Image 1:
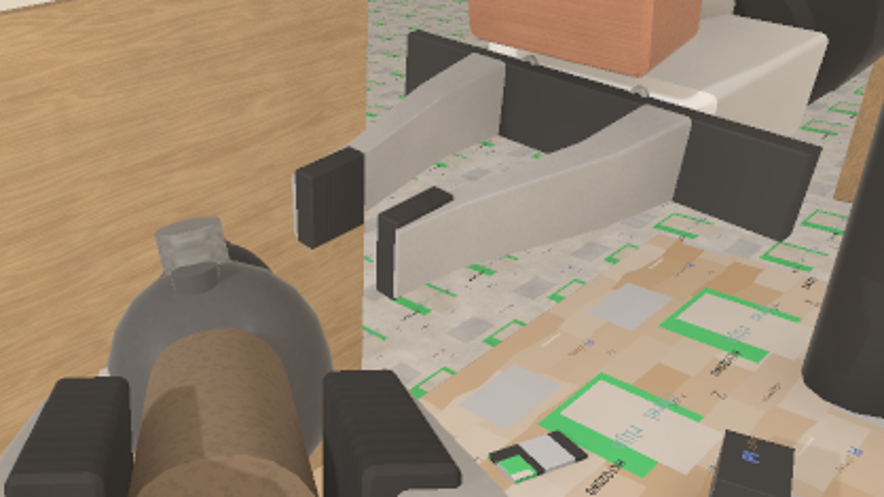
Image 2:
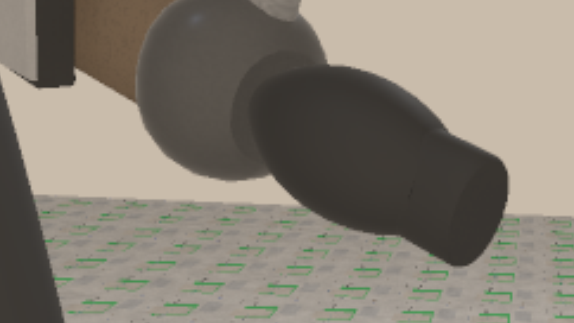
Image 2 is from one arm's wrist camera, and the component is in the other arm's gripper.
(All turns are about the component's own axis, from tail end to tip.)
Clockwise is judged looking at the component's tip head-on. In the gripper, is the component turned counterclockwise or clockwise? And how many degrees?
11.2° clockwise
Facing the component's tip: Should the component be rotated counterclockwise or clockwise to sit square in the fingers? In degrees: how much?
11.2° counterclockwise
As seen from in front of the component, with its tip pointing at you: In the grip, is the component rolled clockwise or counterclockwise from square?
clockwise
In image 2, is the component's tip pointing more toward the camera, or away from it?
toward
